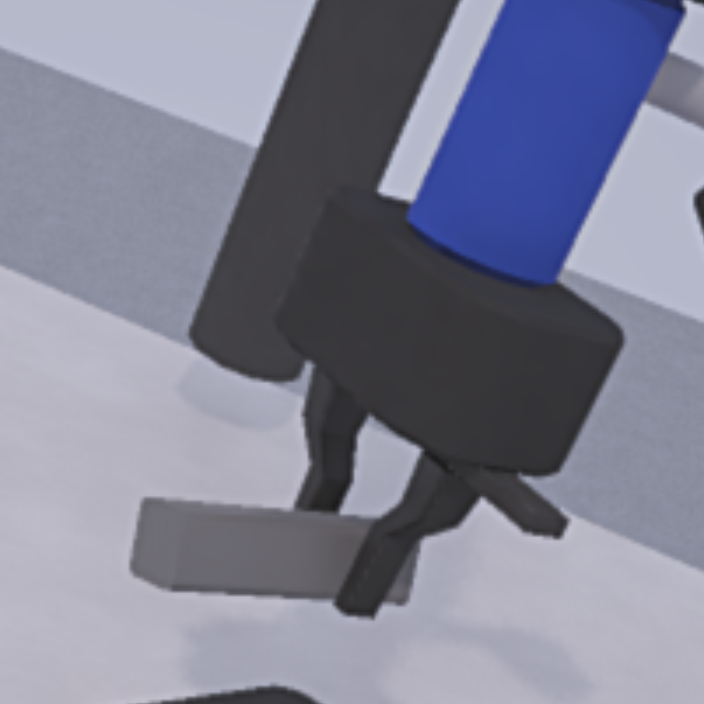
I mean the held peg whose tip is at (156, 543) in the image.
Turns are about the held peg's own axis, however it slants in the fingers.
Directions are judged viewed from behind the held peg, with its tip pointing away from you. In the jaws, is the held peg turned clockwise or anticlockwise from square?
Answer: Clockwise
